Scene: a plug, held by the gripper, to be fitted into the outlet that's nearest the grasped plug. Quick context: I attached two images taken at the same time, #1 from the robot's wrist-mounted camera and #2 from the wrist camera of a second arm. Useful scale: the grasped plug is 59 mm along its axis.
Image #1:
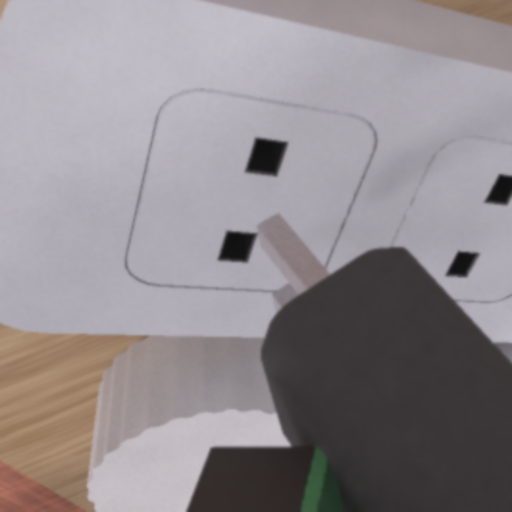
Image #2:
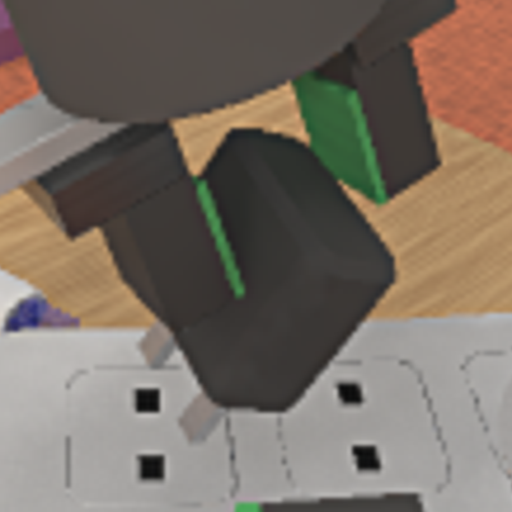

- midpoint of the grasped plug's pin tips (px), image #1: (275, 264)
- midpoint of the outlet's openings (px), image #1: (251, 204)
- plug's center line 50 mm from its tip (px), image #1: (467, 503)
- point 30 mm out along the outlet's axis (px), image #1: (261, 337)
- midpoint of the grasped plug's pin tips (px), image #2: (168, 394)
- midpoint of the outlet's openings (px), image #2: (149, 433)
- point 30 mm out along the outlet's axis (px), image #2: (152, 329)
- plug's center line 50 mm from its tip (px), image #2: (294, 225)
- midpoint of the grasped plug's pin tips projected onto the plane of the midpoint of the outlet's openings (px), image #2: (166, 437)
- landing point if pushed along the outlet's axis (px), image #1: (270, 212)

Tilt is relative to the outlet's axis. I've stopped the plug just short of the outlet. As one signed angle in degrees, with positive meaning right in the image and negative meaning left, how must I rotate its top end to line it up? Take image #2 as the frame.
-29°

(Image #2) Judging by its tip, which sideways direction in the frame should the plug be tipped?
Right

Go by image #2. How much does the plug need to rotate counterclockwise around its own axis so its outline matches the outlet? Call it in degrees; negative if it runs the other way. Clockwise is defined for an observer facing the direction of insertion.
-24

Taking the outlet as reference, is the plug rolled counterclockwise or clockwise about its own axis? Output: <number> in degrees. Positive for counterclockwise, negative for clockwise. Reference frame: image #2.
24

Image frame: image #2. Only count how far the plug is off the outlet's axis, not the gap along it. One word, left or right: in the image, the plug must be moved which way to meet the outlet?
left

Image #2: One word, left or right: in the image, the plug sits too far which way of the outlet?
right

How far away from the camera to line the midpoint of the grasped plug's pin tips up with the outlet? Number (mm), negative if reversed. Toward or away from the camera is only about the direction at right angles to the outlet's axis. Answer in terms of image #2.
1

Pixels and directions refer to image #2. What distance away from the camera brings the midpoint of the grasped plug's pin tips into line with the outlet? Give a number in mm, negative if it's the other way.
1
